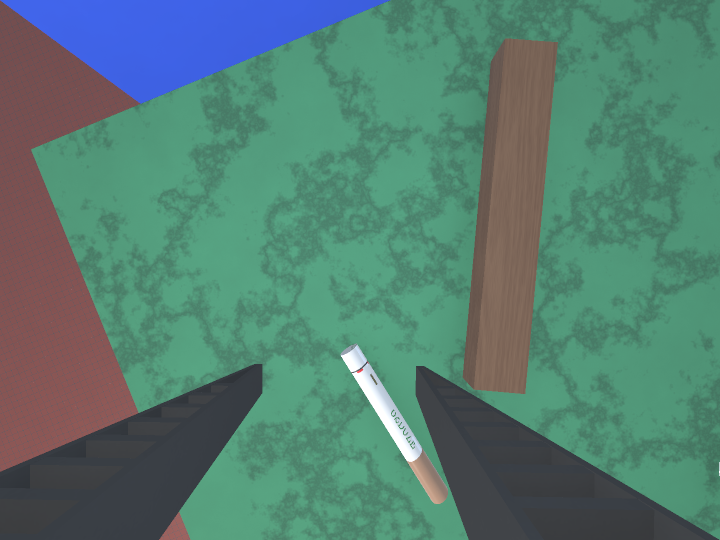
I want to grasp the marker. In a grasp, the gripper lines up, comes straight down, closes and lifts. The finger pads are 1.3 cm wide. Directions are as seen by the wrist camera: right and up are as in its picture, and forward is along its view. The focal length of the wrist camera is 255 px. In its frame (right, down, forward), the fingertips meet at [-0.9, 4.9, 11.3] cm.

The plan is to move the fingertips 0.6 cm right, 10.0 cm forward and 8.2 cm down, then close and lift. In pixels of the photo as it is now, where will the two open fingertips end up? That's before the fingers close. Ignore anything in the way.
[314, 425] and [396, 426]

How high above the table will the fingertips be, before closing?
0.4 cm

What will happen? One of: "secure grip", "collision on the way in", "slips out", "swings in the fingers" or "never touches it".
collision on the way in

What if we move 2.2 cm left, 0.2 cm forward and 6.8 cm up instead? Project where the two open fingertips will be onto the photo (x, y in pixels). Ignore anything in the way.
[215, 226] and [366, 227]

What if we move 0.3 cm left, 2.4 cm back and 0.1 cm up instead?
[226, 405] and [420, 408]
